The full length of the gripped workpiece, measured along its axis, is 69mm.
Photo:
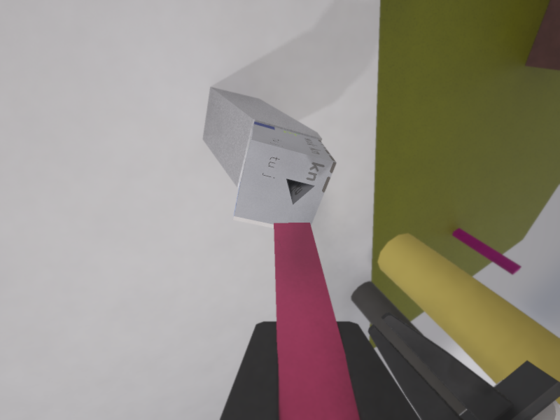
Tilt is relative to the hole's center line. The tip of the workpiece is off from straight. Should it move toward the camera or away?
toward
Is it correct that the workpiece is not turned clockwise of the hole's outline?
Yes
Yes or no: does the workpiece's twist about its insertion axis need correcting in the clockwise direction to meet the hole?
Yes
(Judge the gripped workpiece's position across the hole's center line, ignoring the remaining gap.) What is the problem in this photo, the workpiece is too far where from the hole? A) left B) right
A
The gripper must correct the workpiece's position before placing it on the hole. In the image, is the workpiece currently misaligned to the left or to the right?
To the left
